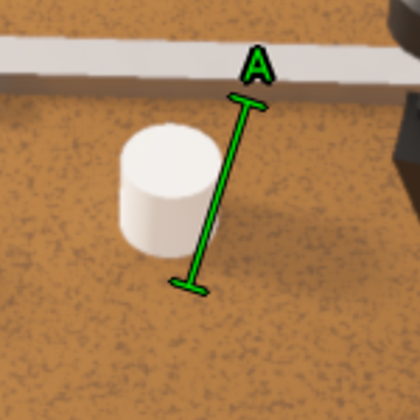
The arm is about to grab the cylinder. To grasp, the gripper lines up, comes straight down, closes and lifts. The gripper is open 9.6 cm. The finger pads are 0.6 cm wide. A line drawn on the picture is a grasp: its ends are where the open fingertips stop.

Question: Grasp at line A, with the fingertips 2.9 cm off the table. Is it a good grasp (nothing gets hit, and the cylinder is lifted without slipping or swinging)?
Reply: No.
